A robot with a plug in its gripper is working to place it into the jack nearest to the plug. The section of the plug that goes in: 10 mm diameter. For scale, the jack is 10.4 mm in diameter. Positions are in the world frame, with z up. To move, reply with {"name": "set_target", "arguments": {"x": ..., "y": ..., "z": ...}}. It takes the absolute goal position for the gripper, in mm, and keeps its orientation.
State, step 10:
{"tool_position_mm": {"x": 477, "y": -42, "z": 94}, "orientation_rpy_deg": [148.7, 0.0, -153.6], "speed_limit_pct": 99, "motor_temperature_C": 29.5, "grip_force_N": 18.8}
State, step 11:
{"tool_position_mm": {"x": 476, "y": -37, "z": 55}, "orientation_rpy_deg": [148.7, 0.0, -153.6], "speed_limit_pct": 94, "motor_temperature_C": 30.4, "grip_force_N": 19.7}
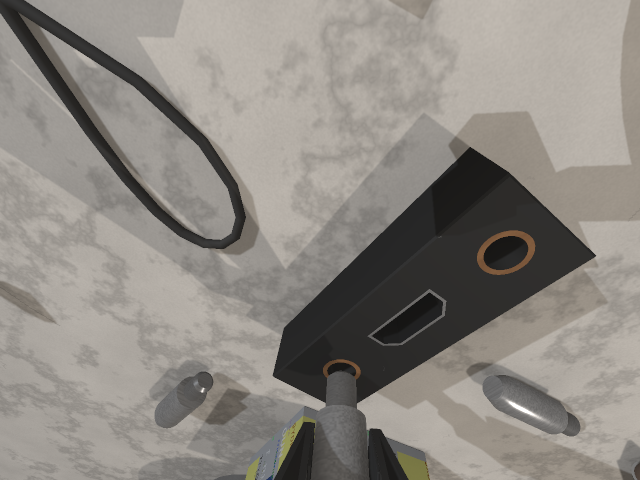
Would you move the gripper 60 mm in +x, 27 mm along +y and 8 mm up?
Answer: {"name": "set_target", "arguments": {"x": 536, "y": -10, "z": 63}}

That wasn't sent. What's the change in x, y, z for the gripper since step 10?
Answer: {"x": -1, "y": 5, "z": -39}

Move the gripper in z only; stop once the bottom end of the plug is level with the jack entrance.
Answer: {"name": "set_target", "arguments": {"x": 476, "y": -37, "z": 53}}
